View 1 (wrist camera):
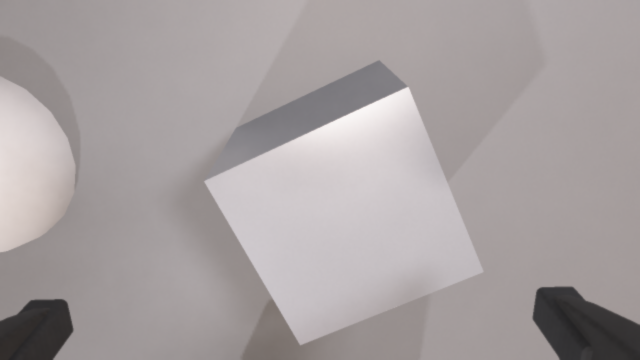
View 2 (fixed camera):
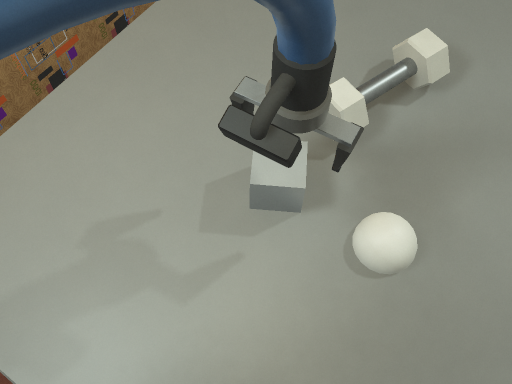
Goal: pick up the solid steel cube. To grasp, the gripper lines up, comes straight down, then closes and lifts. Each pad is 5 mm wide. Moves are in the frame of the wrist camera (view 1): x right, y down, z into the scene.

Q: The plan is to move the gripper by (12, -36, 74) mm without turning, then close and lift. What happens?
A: It swings in the fingers, since they grip too far from its center of mass.

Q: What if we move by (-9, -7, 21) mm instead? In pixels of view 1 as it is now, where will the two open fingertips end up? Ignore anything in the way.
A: (78, 262) and (459, 253)
